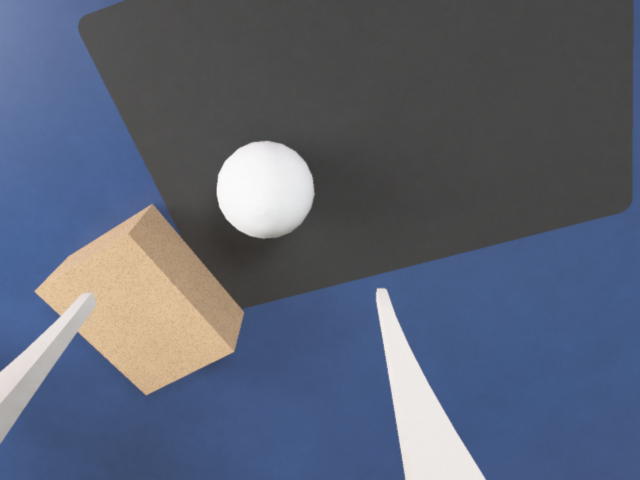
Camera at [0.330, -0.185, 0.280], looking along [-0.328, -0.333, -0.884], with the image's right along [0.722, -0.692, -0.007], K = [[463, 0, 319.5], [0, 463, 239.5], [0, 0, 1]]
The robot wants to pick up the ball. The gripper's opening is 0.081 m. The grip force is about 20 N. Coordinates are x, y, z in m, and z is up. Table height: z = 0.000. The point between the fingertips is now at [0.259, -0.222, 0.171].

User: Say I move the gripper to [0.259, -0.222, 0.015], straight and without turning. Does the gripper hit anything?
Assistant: No.

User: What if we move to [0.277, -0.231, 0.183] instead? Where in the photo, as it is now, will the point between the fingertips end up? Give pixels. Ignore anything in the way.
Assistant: [300, 303]

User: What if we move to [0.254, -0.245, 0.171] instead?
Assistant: [278, 350]

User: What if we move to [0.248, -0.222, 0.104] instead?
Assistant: [244, 219]
